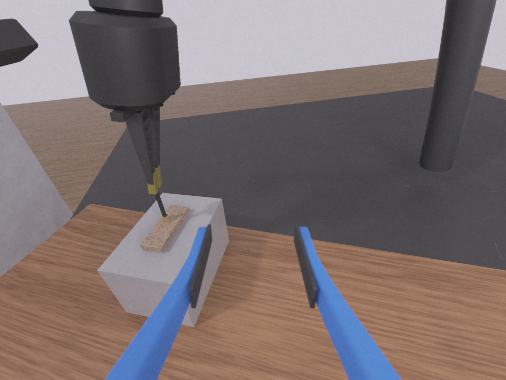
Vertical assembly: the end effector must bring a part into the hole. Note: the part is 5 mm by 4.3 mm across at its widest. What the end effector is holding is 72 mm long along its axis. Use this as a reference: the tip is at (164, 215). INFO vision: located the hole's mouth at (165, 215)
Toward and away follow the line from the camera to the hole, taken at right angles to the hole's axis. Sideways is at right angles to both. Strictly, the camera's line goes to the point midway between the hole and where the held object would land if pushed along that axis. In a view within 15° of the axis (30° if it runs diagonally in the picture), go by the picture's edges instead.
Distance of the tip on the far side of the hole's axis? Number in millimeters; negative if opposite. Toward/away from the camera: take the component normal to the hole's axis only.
-1

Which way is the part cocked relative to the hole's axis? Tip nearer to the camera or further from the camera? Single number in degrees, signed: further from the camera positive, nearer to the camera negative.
0

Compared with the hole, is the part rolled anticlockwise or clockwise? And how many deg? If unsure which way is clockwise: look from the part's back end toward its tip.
Can't tell exactly from this view: probably between 20 deg clockwise and 63 deg anticlockwise. I'd look again from closer, or from another side.

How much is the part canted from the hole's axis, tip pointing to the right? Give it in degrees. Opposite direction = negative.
0
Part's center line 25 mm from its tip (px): (158, 197)
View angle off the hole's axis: 52 deg
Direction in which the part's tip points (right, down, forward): [0.06, 0.80, 0.59]
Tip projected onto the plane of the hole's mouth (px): (164, 215)
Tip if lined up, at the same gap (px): (165, 214)
